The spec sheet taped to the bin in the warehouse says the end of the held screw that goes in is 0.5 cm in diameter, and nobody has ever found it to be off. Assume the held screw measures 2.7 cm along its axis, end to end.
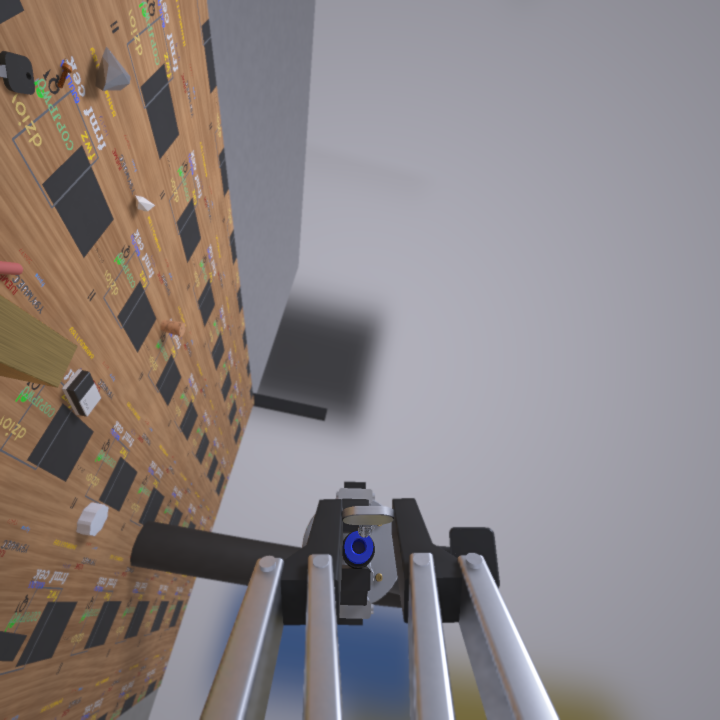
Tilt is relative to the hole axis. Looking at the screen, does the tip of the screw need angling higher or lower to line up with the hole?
Higher

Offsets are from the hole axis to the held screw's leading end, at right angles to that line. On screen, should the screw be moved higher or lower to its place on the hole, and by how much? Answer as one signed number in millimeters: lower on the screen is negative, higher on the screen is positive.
-3.6 mm

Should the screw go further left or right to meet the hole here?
left

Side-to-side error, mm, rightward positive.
1.5 mm

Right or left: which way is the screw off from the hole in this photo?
It's off to the right.

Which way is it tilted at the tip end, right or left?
left

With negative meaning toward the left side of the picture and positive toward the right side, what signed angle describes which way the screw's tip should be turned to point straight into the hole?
+2°
